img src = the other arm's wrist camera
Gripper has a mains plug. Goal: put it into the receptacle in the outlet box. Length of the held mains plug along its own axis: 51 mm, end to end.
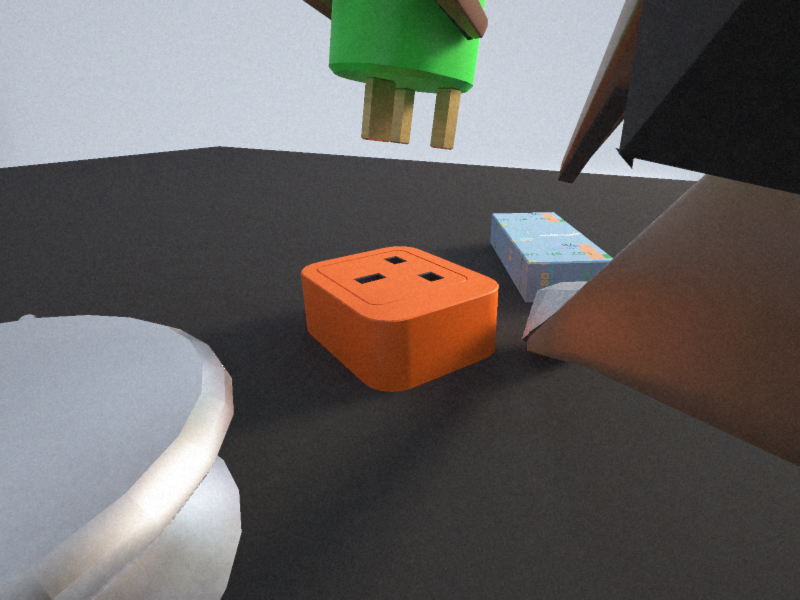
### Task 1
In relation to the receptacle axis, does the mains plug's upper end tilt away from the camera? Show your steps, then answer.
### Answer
If it were straight, the mains plug would be seen about 85° from end-on
It's seen about 90° from end-on
Its upper end leans 90 - 85 = 5° away from the camera, so its leading end points toward the camera
So: yes

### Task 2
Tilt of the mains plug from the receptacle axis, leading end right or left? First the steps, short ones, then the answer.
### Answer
Leading end at (395, 143)
30 mm back along its center line: (406, 36)
If it were straight, that would be at (392, 34)
The difference has a component of 14.6 px right
At about 3.45 px/mm, that's 14.6 / 3.45 = 4.2 mm
Its upper end leans asin(4.2 / 30) = 8° that way, so its leading end points left
So: left
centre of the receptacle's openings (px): (389, 273)
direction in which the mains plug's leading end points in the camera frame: [-0.11, 0.94, 0.31]
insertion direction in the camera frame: [0.03, 0.92, 0.39]
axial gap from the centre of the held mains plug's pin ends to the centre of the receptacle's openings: 42.2 mm
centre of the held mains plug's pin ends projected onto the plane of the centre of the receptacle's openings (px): (399, 270)
